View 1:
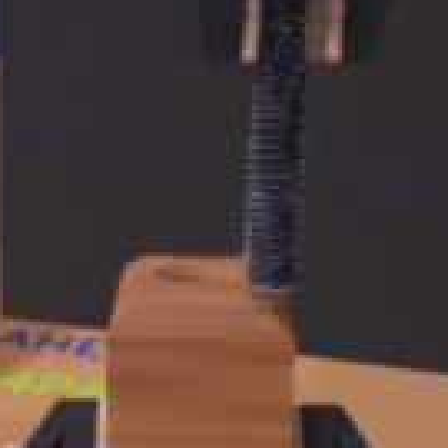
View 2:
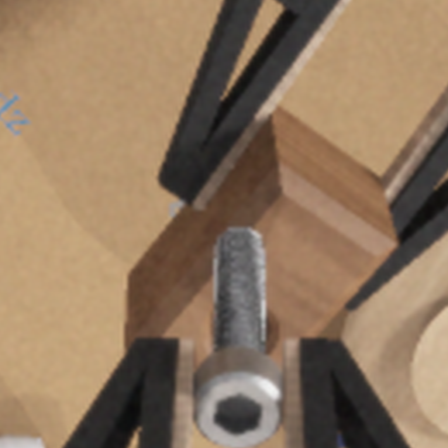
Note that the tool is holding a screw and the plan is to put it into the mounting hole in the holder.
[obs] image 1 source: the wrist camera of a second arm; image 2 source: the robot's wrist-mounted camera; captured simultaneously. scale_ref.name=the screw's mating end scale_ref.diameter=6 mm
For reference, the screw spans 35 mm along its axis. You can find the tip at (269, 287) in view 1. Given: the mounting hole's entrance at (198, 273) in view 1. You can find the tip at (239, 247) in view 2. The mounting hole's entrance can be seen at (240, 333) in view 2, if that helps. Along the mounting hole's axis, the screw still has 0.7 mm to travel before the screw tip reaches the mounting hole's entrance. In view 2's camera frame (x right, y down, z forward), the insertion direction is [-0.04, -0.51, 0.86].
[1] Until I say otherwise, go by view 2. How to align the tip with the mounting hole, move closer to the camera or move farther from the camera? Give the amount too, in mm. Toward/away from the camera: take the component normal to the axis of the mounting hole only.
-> farther, 12.3 mm

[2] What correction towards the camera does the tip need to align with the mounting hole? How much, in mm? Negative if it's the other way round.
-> -12.3

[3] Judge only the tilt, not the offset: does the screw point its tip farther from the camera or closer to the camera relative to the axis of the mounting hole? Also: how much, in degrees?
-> closer, 1°

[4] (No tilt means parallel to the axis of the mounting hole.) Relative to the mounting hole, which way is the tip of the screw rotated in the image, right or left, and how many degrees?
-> Right, 2 degrees
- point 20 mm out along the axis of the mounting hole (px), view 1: (201, 90)
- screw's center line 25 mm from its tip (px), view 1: (283, 42)
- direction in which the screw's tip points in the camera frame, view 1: [-0.04, 0.97, 0.26]
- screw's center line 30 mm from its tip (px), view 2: (238, 385)
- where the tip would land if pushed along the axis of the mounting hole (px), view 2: (239, 244)
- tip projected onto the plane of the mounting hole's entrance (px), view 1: (269, 294)
